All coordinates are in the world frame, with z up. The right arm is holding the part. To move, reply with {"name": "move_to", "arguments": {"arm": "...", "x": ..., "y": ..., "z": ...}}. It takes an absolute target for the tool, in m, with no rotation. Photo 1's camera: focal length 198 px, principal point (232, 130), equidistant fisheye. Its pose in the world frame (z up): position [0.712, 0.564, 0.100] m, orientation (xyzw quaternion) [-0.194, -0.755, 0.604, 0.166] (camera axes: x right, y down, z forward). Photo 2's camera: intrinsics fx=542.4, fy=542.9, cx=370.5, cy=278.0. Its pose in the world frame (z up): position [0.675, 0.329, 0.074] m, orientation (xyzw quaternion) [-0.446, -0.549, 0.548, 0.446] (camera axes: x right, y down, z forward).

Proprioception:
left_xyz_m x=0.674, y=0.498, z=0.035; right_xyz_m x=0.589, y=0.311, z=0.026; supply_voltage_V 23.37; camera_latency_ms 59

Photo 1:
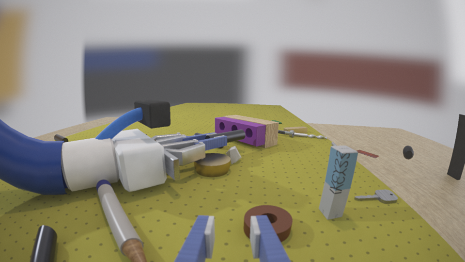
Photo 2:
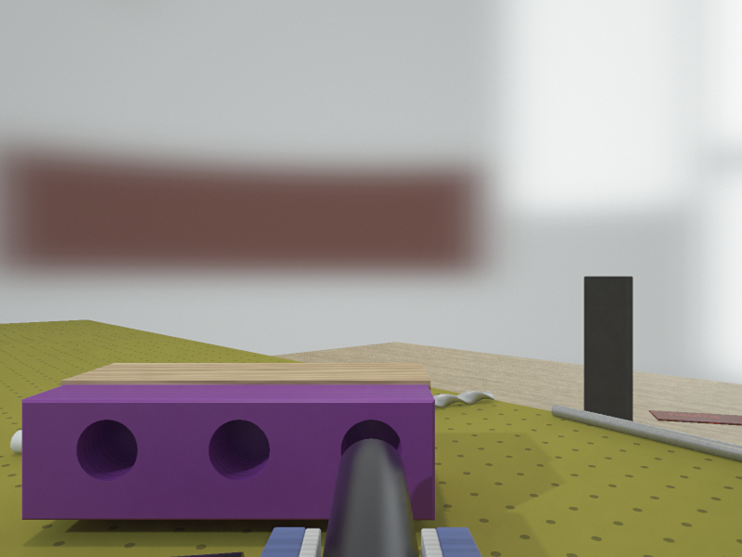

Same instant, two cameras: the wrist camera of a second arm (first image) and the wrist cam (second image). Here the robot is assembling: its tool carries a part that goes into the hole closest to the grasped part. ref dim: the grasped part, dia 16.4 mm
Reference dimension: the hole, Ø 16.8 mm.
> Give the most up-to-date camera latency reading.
59 ms

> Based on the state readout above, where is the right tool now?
x=0.589, y=0.311, z=0.026

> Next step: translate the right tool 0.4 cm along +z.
{"name": "move_to", "arguments": {"arm": "right", "x": 0.589, "y": 0.311, "z": 0.030}}
